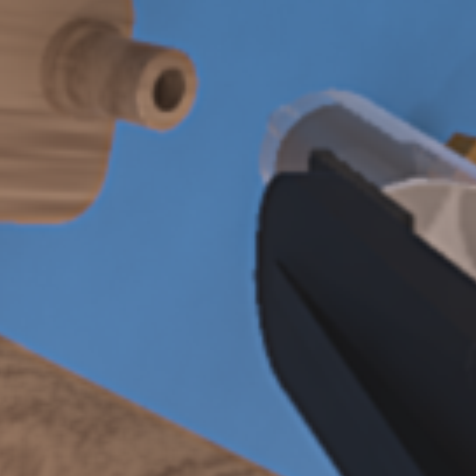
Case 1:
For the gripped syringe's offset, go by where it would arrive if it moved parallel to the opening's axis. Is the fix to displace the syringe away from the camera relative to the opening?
Yes
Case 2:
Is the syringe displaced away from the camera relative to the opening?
No
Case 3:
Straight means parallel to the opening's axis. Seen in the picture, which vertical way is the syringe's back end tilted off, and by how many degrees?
Down, 8°
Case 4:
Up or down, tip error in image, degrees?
Up 8°
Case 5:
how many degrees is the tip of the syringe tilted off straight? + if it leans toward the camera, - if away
-33°
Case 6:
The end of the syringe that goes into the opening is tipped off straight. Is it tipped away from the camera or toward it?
away
